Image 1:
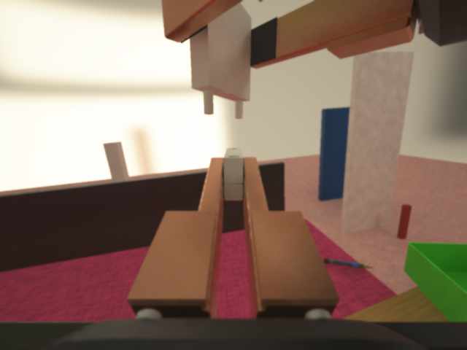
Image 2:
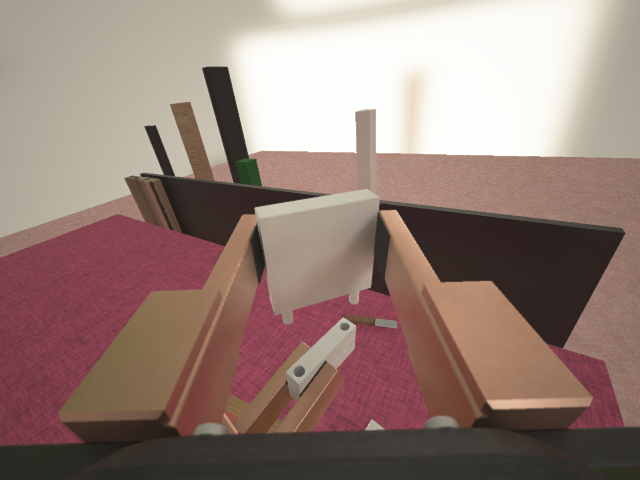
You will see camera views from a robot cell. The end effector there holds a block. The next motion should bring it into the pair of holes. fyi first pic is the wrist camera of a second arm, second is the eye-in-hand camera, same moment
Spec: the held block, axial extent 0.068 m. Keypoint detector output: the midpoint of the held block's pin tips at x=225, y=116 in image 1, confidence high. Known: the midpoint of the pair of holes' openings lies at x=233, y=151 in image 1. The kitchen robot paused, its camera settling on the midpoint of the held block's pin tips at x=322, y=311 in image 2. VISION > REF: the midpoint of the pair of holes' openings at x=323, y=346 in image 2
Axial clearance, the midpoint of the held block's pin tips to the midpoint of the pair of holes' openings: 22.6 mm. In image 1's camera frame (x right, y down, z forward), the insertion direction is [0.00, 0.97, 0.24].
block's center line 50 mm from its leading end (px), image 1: x=225, y=30
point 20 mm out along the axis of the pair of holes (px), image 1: x=233, y=120
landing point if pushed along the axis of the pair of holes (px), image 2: x=323, y=336
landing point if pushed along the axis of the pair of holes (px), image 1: x=226, y=151
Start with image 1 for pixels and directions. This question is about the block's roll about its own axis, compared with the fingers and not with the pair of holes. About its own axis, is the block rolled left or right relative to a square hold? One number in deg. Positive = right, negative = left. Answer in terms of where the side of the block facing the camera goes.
+20
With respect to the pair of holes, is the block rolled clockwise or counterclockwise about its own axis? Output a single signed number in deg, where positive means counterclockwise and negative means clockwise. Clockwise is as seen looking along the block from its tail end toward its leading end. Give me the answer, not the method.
-27
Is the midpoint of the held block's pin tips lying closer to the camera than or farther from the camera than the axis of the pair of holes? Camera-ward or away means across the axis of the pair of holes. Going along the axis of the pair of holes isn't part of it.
farther
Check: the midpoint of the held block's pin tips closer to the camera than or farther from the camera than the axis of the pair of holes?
farther
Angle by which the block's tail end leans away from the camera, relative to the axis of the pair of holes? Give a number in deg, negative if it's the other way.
+1
